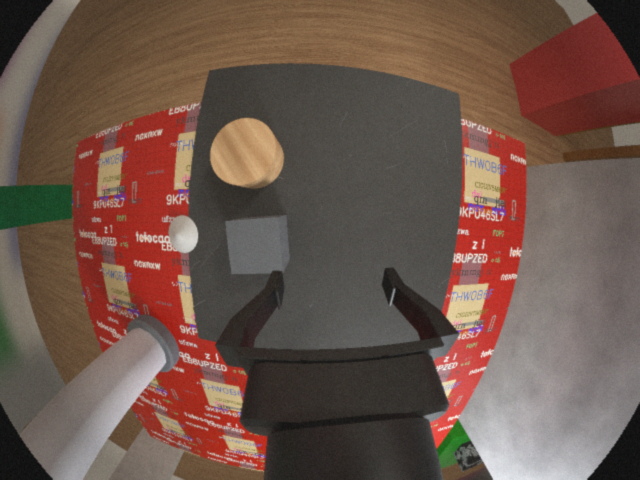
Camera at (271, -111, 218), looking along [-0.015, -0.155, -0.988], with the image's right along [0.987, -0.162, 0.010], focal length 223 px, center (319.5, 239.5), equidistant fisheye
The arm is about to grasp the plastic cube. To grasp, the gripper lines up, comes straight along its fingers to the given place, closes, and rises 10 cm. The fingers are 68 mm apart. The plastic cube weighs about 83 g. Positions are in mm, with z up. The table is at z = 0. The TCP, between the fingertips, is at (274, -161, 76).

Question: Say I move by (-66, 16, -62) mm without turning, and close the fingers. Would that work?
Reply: Yes
